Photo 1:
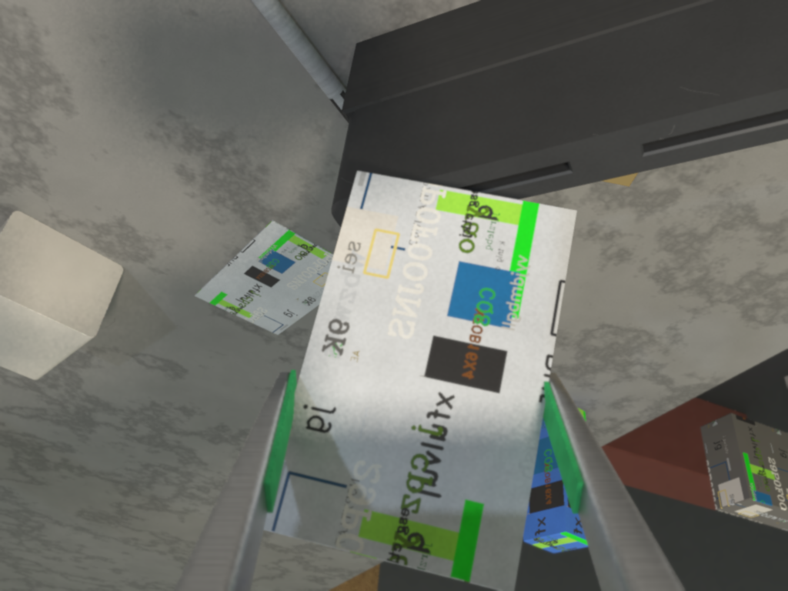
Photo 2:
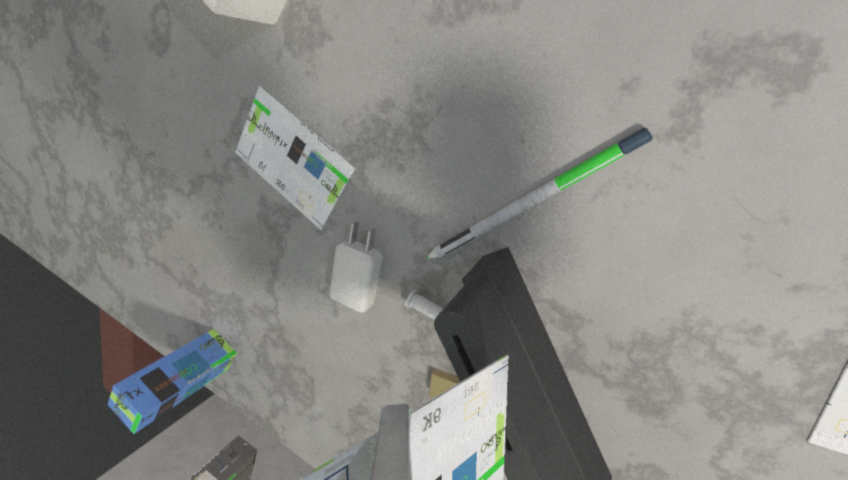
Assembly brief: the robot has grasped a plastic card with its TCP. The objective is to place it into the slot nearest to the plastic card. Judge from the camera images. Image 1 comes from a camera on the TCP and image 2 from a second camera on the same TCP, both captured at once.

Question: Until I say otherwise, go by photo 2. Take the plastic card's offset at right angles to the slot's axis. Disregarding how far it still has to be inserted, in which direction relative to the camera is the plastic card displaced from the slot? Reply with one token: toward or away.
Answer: toward
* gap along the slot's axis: 12.3 mm
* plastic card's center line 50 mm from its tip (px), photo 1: (420, 389)
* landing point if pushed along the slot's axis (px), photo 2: (512, 401)
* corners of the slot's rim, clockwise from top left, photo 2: (451, 337), (457, 335), (512, 451), (506, 451)
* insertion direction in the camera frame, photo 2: [0.42, -0.30, 0.86]
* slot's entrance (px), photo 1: (463, 192)
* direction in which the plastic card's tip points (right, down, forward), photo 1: [0.23, -0.93, 0.30]
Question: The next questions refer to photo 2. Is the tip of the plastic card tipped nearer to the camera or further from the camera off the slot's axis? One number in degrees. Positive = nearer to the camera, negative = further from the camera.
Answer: -2
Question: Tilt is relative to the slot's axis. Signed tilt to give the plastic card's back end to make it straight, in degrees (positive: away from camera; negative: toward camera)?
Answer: +2°
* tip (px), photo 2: (504, 421)
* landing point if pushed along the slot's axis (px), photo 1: (466, 156)
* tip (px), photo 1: (464, 190)
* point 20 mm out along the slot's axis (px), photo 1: (461, 249)
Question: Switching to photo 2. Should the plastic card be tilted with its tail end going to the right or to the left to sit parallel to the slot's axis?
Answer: right
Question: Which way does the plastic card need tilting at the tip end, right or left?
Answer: Left
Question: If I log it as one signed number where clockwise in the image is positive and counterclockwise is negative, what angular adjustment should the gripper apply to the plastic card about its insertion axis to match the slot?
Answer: -23°
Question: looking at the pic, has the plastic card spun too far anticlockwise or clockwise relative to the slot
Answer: clockwise
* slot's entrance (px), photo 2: (482, 395)
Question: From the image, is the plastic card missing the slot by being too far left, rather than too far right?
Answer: No
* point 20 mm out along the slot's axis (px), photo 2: (466, 427)
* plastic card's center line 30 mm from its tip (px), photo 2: (455, 460)
